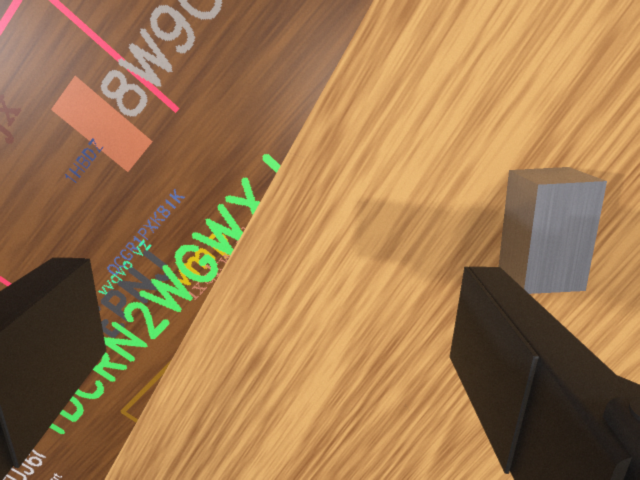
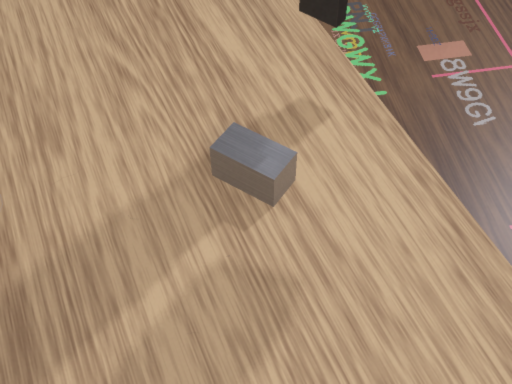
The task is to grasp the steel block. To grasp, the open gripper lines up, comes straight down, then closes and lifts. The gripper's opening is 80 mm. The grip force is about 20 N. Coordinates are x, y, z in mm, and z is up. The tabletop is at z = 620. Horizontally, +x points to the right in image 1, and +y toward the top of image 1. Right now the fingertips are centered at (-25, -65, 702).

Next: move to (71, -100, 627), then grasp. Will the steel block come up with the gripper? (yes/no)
yes
